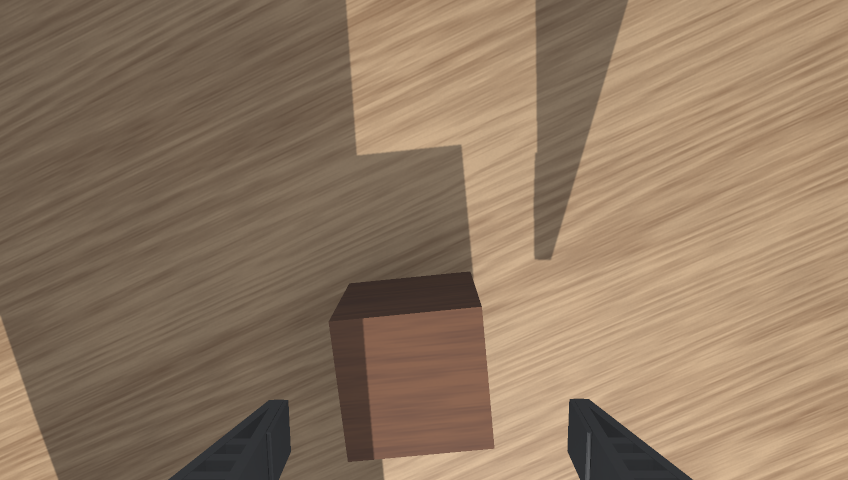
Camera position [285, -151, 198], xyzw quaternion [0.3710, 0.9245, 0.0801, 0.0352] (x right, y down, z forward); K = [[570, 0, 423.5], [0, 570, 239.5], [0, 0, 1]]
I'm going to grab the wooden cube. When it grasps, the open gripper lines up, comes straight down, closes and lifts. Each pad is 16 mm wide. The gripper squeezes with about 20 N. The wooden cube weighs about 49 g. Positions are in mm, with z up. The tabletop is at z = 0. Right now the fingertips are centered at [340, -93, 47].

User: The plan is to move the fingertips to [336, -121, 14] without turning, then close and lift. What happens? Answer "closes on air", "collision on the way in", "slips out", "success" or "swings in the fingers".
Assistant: success
